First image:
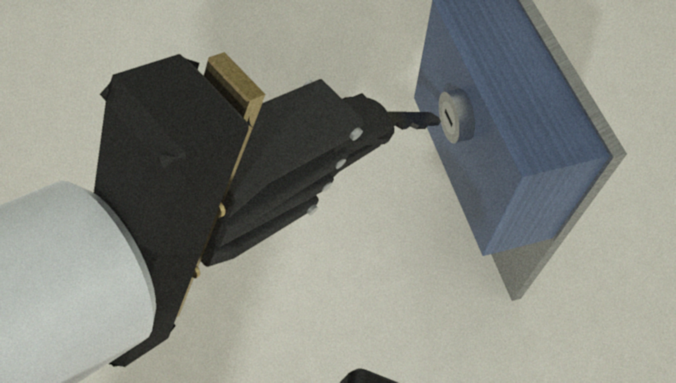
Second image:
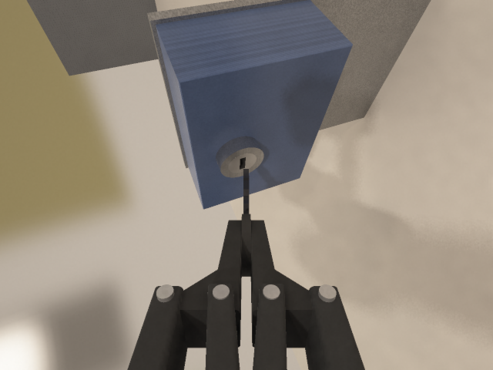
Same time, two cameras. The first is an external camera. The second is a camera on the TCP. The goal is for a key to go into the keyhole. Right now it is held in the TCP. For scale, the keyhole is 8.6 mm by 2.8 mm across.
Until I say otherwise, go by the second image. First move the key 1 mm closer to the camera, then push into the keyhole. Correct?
Not yet. That move goes the wrong way. Tilt the key's tail end 20 deg right and 8 deg farther from the camera, pivoting on its tip. Turn it 2 deg clockwise, as seen from its tail end. Move the key 1 mm farther from the camera. Then guide it straight in.
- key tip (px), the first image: [438, 121]
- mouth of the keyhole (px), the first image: [448, 117]
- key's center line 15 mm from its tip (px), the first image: [409, 121]
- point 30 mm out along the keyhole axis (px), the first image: [380, 132]
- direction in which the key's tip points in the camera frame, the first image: [0.88, -0.04, 0.47]
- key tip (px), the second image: [246, 170]
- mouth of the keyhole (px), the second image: [242, 163]
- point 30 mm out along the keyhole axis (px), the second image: [268, 217]
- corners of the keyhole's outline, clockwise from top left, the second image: [240, 158], [245, 157], [244, 167], [239, 169]
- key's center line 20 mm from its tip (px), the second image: [246, 208]
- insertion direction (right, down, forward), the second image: [-0.37, -0.81, 0.46]
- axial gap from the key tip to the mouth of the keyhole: 5 mm
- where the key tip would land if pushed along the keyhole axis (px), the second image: [242, 162]
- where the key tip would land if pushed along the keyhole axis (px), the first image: [449, 118]
